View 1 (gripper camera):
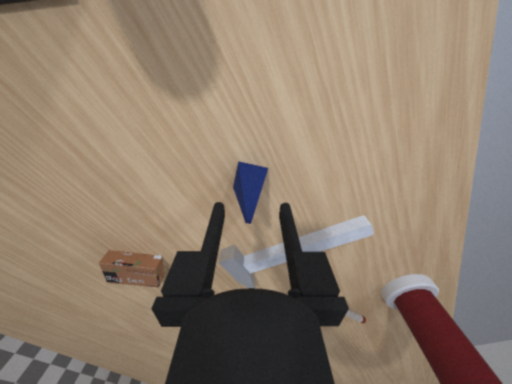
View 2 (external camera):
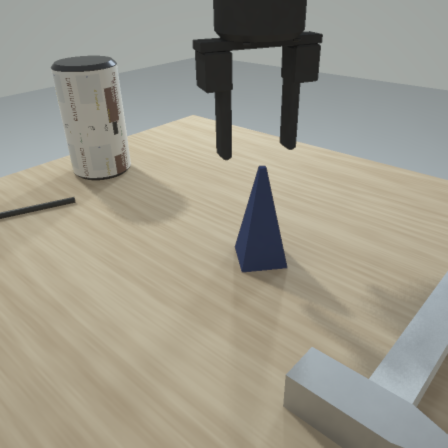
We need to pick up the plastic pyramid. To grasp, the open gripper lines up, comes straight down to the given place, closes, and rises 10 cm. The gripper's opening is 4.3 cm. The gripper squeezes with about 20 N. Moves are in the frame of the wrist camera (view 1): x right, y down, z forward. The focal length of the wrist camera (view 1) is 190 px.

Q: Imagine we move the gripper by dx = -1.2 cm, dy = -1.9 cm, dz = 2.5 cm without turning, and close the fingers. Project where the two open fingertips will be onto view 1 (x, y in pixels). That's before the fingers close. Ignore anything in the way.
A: (216, 186) and (263, 186)

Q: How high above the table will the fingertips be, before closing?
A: 5.1 cm

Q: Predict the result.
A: The fingers miss it, and close on air.

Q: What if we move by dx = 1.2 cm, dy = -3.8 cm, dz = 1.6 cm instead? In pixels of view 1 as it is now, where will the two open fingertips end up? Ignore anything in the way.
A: (241, 164) and (290, 165)

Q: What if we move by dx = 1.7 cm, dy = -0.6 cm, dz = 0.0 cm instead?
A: (246, 201) and (300, 201)
